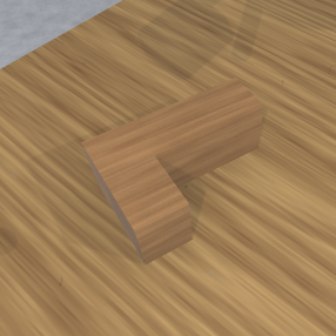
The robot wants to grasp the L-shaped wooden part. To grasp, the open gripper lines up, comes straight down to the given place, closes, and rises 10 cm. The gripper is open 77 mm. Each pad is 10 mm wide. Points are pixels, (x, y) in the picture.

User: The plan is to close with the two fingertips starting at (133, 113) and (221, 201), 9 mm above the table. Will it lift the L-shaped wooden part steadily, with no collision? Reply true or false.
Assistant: true
